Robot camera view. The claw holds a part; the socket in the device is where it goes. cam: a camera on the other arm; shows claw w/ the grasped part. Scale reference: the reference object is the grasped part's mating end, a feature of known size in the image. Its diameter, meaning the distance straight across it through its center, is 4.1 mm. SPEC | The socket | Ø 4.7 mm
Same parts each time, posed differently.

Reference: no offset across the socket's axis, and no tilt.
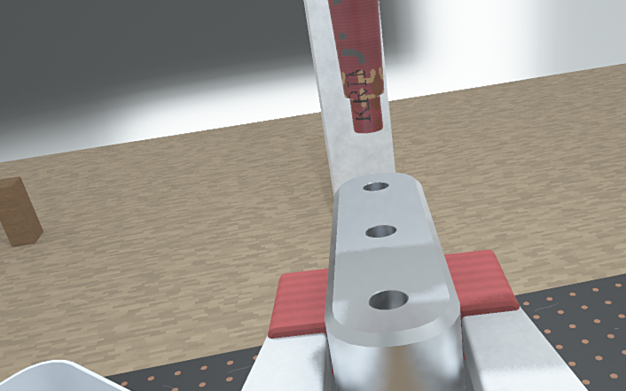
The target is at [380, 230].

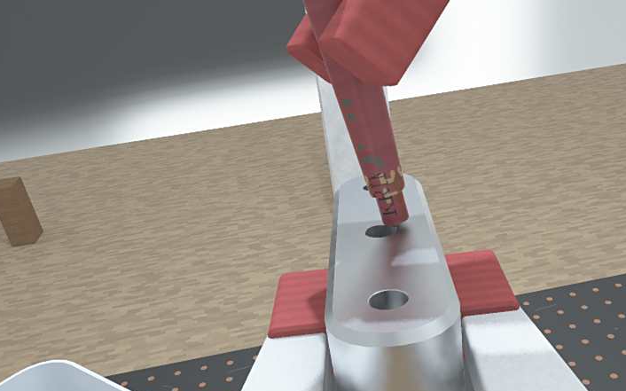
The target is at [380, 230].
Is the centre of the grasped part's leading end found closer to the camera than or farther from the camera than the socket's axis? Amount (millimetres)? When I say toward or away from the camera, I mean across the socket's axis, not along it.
1.7 mm farther
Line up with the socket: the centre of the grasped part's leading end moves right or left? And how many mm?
2.5 mm left
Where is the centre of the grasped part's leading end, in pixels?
[396, 220]
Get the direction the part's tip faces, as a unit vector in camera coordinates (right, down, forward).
[0.27, 0.88, 0.39]

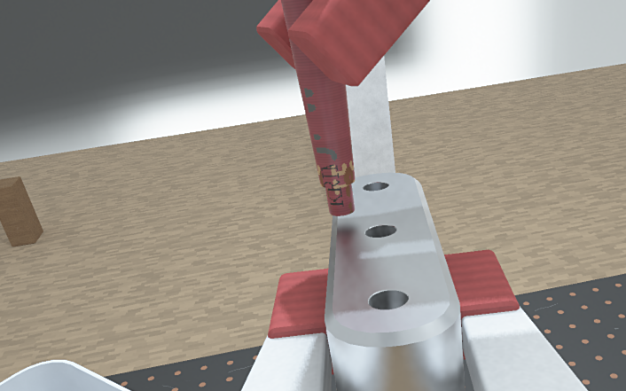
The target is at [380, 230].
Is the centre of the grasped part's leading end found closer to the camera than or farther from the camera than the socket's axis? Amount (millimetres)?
6.0 mm farther
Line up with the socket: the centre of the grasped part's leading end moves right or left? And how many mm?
5.4 mm right
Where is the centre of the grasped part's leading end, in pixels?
[342, 211]
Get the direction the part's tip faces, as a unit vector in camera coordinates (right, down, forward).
[0.12, 0.90, 0.43]

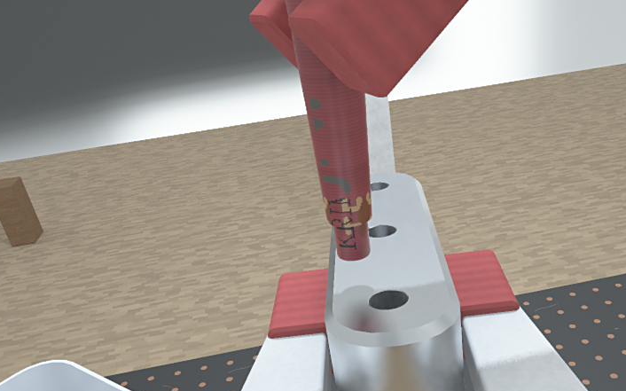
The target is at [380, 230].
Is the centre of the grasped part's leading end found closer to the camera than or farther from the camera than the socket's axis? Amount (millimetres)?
16.0 mm closer
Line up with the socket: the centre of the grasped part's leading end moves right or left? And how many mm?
3.9 mm right
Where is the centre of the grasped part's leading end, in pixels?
[354, 253]
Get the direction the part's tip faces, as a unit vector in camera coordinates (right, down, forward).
[0.09, 0.88, 0.47]

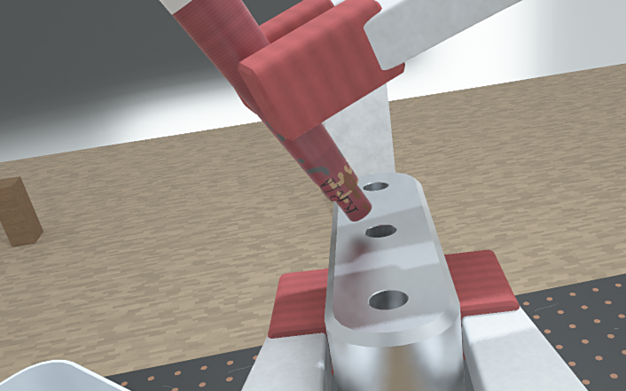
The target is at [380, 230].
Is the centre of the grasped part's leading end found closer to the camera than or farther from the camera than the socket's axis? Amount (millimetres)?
2.2 mm farther
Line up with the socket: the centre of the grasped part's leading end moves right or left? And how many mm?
2.6 mm right
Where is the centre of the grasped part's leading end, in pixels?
[361, 212]
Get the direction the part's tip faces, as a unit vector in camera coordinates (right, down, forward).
[0.53, 0.68, 0.50]

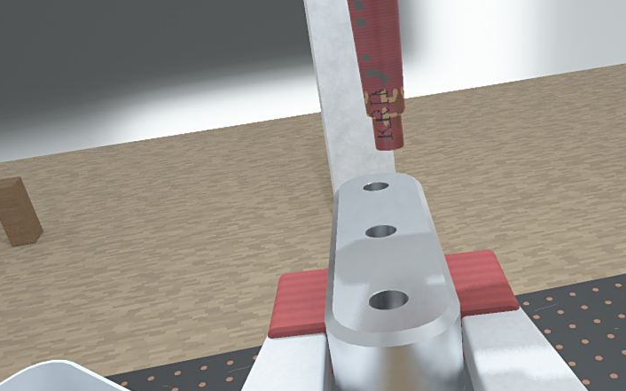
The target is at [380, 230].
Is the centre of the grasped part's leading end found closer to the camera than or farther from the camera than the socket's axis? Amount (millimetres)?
1.3 mm farther
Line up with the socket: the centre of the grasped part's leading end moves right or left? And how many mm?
2.7 mm left
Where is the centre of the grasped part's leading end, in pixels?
[390, 147]
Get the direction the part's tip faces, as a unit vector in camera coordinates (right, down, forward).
[0.13, 0.91, 0.41]

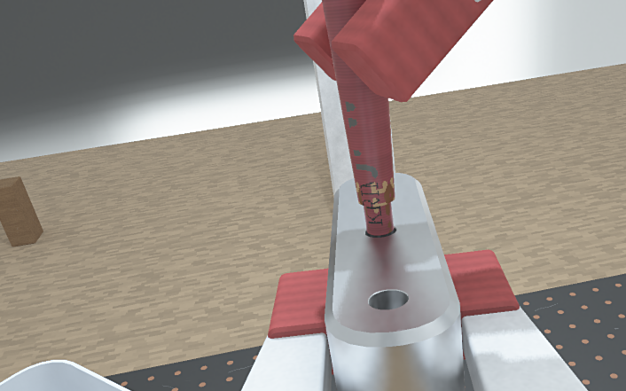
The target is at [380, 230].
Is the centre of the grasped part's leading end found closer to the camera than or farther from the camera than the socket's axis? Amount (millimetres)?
0.0 mm
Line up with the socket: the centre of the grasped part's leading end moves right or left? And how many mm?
0.0 mm
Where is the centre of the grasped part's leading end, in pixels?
[380, 230]
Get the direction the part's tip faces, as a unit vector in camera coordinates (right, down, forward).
[0.12, 0.89, 0.43]
